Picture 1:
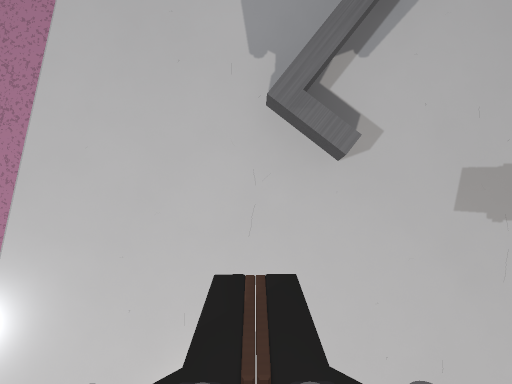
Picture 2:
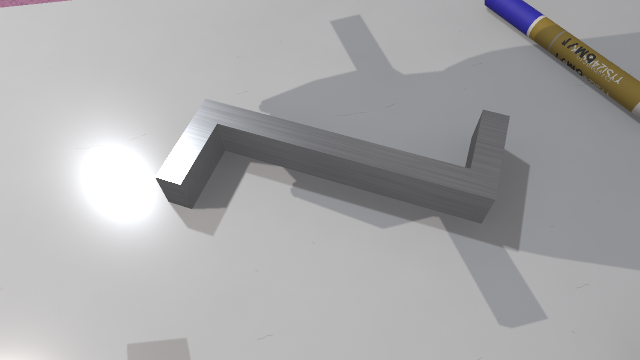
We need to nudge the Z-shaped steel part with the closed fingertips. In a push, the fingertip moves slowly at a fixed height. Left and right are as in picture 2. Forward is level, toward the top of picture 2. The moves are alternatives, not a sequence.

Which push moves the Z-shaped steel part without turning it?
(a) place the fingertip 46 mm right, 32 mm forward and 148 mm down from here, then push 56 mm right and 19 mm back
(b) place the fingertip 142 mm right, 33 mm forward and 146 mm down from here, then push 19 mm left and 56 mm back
(a)
